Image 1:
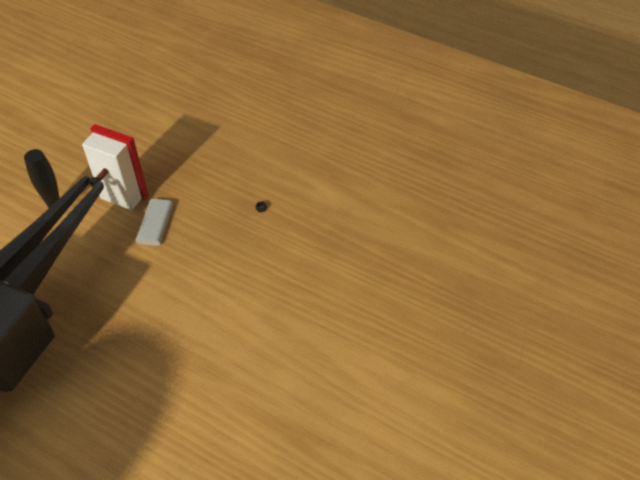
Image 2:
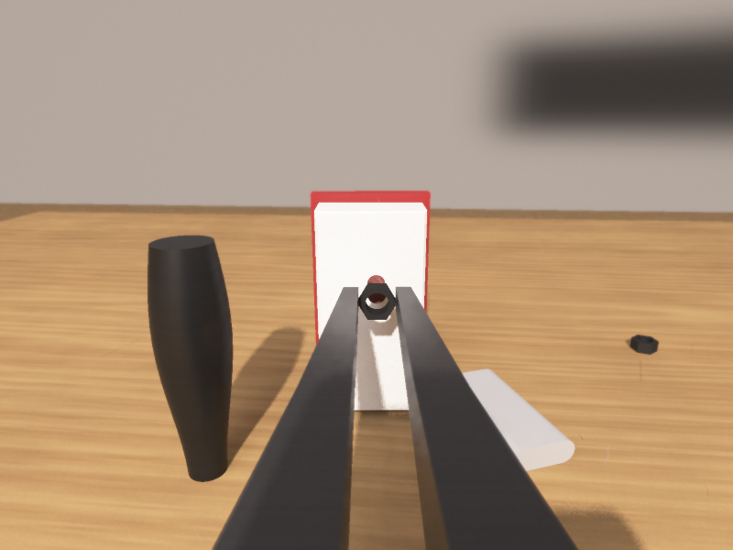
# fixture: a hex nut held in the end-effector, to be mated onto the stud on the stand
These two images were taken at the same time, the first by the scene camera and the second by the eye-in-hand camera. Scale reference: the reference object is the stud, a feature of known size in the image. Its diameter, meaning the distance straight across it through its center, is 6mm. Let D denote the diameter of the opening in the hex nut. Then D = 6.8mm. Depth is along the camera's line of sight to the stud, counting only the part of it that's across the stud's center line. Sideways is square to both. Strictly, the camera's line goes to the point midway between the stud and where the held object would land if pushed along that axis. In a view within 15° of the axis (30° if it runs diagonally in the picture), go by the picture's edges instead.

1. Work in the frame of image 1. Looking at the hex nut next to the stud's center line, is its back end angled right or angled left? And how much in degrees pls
0.0°
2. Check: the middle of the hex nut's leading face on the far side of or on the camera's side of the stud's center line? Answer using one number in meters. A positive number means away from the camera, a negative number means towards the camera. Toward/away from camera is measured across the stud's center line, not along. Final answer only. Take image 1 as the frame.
0.0000
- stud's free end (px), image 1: (98, 178)
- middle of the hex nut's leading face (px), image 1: (96, 180)
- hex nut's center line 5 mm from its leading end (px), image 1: (93, 184)
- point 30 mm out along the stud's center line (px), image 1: (78, 202)
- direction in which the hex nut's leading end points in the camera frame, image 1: [0.42, -0.71, 0.56]
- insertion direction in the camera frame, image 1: [0.42, -0.71, 0.56]
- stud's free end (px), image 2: (376, 294)
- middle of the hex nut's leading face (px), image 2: (376, 298)
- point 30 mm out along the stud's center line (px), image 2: (378, 336)
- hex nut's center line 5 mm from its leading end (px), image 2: (377, 304)
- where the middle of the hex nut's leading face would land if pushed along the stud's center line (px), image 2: (376, 295)
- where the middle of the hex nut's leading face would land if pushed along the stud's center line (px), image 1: (98, 178)
